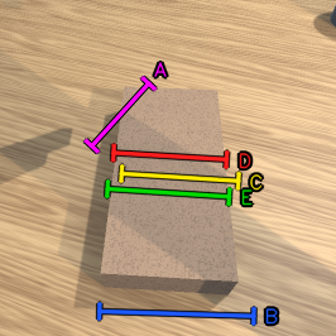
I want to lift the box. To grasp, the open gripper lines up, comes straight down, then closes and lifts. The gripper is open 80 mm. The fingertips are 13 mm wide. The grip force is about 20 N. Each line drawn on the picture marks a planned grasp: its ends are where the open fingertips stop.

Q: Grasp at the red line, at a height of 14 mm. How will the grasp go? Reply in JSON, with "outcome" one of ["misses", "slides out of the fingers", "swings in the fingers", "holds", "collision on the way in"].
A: {"outcome": "holds"}
